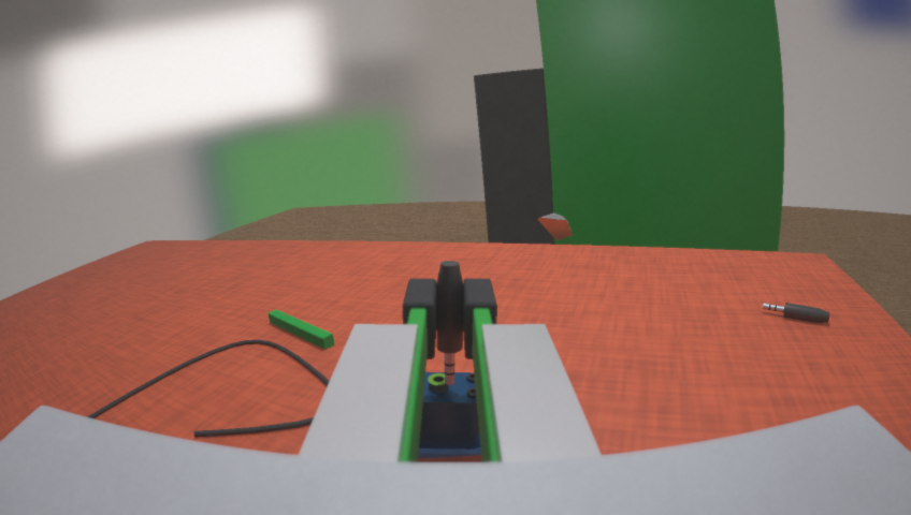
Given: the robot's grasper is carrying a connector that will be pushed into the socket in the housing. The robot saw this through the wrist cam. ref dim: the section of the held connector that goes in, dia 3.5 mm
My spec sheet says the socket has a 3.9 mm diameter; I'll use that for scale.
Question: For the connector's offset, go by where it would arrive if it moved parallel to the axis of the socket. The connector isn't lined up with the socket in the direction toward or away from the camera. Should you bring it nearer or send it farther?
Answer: Farther

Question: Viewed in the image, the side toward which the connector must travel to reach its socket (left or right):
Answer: Left
